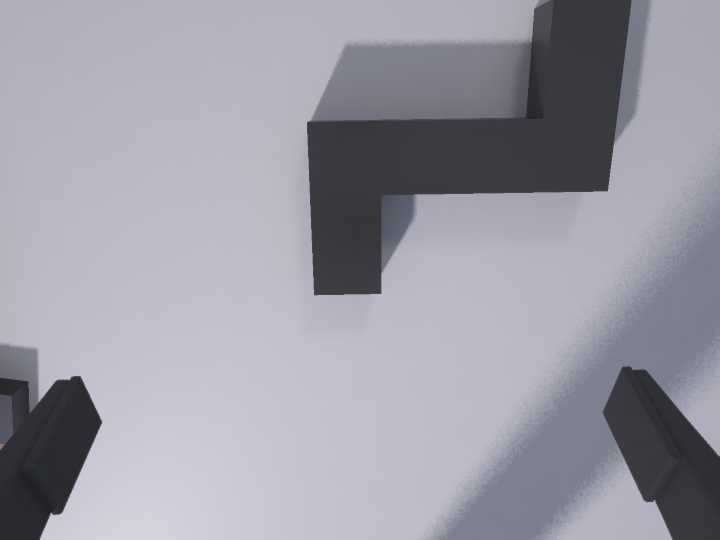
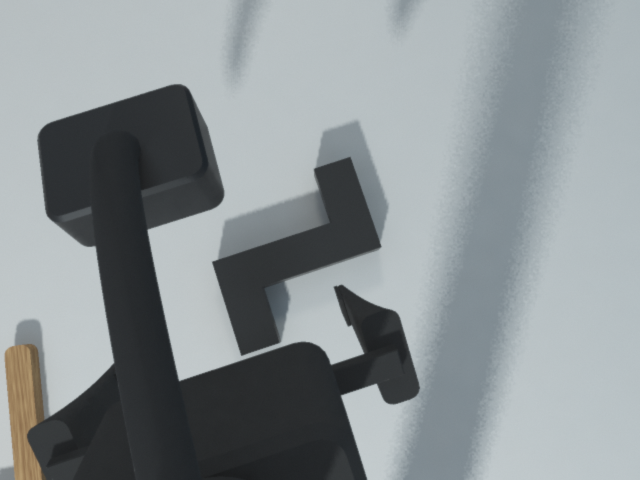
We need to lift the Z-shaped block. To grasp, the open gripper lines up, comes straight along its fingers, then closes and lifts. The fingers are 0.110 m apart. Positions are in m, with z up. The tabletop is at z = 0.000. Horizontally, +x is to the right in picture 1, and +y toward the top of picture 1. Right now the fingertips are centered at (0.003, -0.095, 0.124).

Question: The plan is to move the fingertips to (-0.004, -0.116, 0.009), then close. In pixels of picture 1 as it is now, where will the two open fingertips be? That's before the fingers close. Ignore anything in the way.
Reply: (207, 302) and (462, 298)

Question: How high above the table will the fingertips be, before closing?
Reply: 0.009 m

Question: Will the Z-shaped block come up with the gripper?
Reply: No.
